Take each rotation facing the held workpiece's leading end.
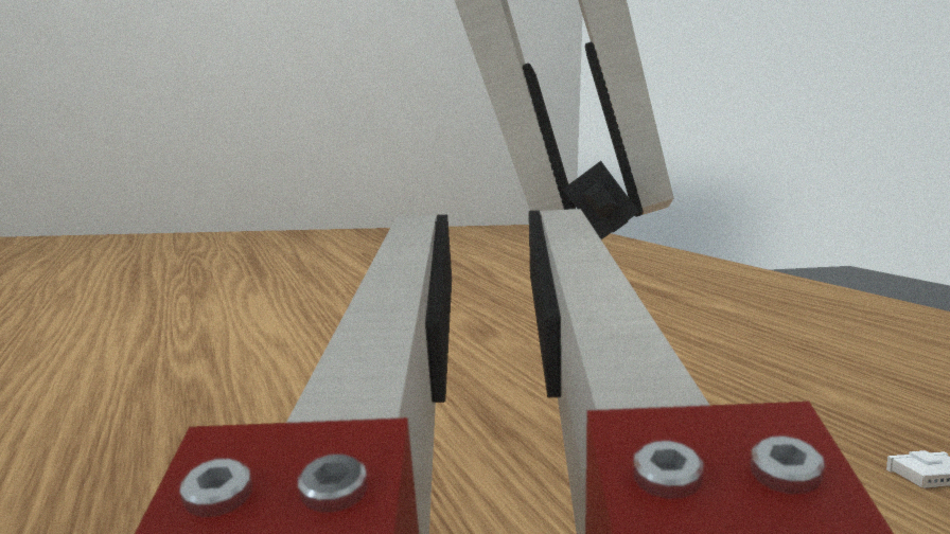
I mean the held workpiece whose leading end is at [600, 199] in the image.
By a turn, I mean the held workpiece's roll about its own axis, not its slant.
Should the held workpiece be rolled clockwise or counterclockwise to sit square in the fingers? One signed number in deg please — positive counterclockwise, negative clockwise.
-20
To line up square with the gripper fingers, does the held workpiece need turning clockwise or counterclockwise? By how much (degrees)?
20° clockwise
